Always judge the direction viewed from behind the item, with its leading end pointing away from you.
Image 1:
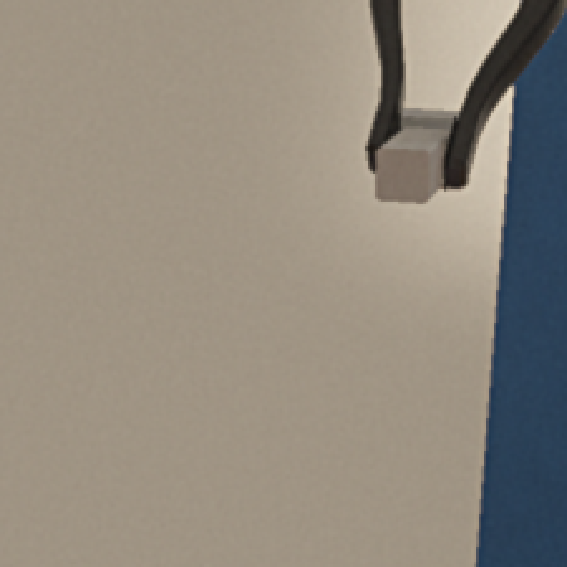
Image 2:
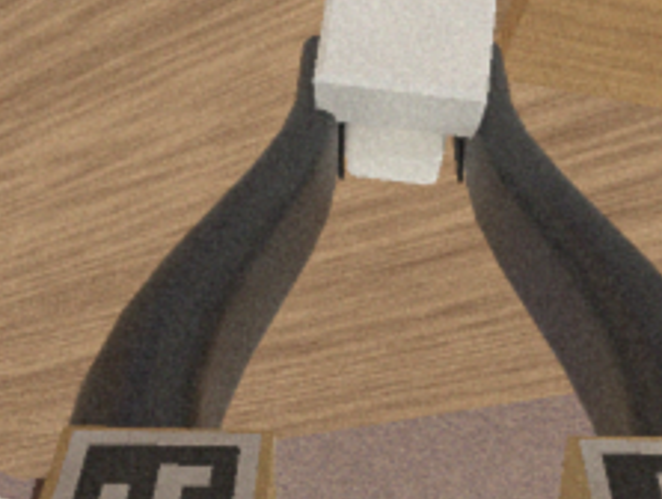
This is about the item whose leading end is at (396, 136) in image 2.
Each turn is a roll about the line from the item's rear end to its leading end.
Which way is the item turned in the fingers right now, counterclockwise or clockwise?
Clockwise
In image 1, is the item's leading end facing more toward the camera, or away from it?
Toward
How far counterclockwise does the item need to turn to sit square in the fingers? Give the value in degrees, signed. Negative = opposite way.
6
